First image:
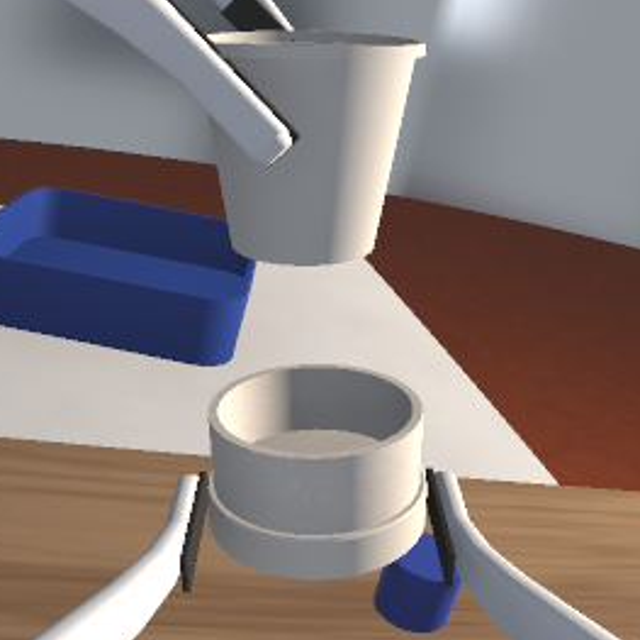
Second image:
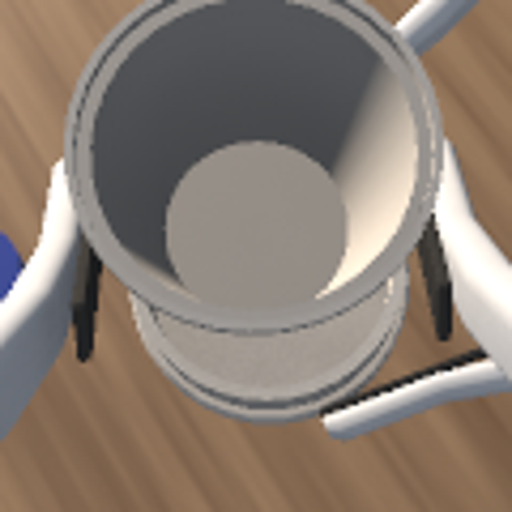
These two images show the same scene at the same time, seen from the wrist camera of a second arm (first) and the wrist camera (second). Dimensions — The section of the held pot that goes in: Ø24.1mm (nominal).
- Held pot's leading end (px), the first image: (302, 243)
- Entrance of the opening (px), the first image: (315, 406)
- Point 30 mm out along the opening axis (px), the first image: (313, 246)
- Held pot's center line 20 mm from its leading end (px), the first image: (304, 127)
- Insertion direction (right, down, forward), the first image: [0.00, 0.88, 0.47]
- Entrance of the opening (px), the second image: (266, 261)
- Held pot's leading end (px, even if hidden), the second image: (257, 231)
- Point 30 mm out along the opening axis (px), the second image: (260, 214)
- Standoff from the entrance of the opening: 30.3 mm
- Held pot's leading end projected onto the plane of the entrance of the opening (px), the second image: (264, 275)
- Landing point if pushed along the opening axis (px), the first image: (305, 403)

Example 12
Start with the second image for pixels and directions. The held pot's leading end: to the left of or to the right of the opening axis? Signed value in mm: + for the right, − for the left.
-0.4

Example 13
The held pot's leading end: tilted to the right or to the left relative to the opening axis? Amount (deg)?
1.3° left

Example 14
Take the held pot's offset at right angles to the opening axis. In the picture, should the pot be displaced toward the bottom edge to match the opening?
No

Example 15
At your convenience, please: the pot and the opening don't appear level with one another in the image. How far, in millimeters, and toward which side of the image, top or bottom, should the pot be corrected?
Toward the top, 2.1 mm

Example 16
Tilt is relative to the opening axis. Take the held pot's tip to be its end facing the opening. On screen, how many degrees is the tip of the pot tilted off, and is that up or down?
2.4°, down

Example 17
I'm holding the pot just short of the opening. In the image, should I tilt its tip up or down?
Up
